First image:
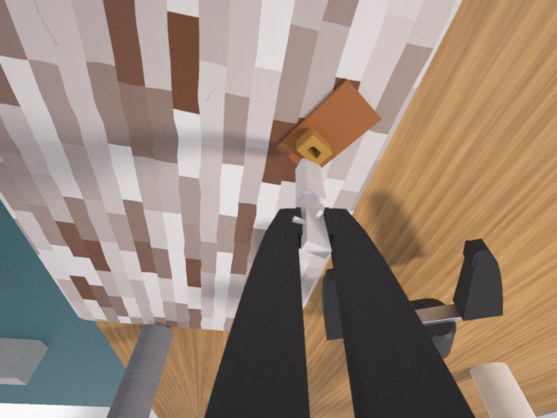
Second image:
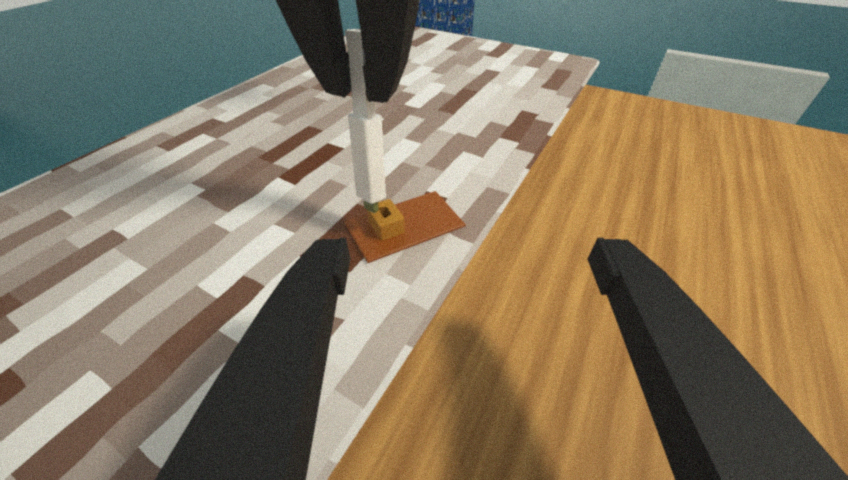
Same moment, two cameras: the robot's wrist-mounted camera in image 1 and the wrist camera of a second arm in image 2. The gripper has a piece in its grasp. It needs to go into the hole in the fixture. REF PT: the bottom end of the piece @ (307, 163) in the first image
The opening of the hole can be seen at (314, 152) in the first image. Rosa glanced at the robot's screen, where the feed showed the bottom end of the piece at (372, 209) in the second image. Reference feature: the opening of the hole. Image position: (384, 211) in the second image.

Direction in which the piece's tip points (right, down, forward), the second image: [-0.01, 0.82, 0.57]
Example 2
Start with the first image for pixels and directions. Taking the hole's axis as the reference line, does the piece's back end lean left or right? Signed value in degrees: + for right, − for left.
-0.6
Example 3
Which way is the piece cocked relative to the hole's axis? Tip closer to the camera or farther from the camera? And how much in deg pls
10.6° farther
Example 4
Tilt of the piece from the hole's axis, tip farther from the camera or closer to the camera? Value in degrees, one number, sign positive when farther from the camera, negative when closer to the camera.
+10.6
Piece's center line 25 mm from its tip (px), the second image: (368, 163)
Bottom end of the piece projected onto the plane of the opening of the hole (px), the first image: (306, 159)
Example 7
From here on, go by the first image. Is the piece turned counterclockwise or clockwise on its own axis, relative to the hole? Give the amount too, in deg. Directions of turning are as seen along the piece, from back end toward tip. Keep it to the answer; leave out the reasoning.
17.8° counterclockwise
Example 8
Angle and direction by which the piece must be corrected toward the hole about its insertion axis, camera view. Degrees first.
17.8° clockwise
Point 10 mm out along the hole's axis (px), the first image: (316, 160)
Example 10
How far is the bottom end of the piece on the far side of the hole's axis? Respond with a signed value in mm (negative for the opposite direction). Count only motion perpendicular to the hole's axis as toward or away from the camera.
+4.4
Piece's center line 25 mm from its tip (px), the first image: (309, 182)
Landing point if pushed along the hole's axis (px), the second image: (373, 216)
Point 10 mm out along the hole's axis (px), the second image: (383, 196)
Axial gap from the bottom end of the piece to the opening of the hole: 4.7 mm
